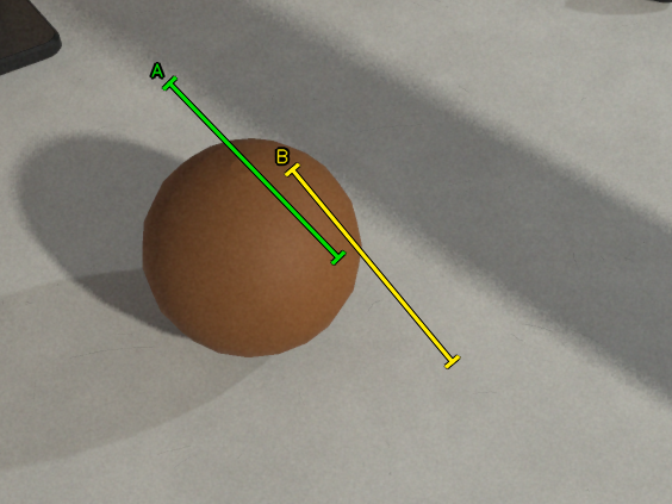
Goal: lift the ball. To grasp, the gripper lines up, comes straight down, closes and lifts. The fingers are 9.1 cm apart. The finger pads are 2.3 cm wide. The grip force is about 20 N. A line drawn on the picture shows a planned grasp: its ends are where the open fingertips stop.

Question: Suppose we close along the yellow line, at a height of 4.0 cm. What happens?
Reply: A finger hits the ball on the way in.
